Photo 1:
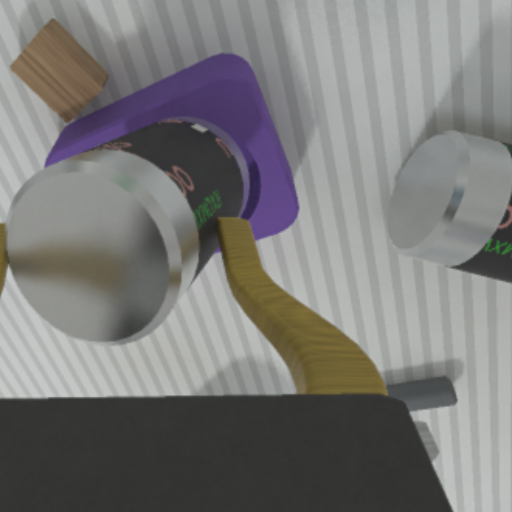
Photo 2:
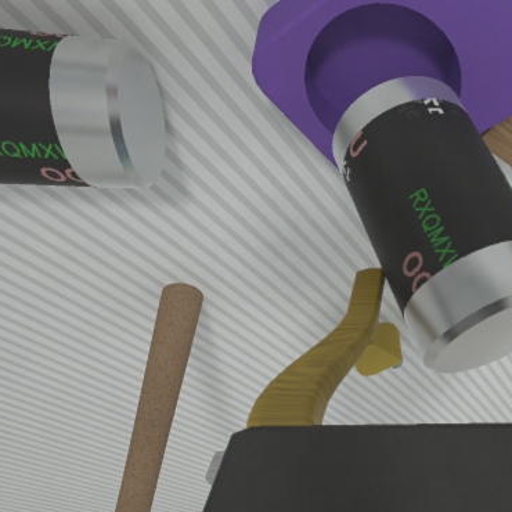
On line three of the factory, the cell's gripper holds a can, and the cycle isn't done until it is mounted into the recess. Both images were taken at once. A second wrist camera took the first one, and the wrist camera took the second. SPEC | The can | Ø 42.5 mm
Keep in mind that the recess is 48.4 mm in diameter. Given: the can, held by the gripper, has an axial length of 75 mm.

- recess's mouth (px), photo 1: (189, 189)
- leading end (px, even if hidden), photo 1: (184, 182)
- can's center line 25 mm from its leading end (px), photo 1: (159, 201)
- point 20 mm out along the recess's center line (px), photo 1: (186, 219)
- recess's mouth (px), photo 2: (385, 87)
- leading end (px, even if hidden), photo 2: (397, 131)
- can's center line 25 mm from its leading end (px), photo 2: (427, 191)
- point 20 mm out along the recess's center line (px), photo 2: (390, 123)
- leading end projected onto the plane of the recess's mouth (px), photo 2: (394, 111)
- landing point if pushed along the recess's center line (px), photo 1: (186, 167)

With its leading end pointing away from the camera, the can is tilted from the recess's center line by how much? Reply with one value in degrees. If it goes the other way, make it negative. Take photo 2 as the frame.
-13

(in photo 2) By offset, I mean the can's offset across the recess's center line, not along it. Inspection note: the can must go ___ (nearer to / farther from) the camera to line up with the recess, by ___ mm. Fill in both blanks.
Nearer to, 9 mm

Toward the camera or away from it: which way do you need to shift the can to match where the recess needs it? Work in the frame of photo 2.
Toward

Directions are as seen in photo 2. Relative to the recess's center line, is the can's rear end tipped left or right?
right

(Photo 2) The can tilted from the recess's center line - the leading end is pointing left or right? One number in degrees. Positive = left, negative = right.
15

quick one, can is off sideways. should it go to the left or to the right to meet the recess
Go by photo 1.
to the right

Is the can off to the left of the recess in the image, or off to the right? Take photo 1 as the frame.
It's off to the left.
